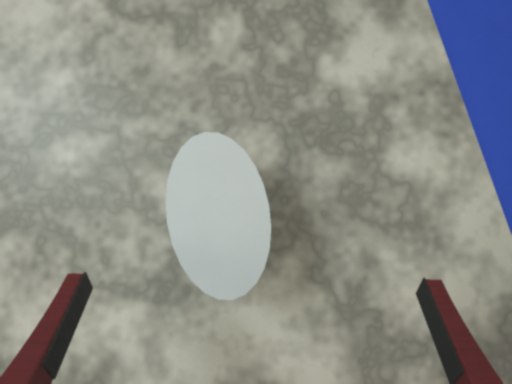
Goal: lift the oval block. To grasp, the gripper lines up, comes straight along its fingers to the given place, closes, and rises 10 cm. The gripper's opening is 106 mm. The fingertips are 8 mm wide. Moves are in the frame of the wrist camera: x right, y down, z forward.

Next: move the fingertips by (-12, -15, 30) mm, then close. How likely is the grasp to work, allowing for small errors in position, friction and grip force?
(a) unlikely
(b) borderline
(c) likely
c

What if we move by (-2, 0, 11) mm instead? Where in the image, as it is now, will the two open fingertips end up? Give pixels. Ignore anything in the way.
(97, 272) and (399, 277)

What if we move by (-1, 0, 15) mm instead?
(106, 270) and (398, 275)
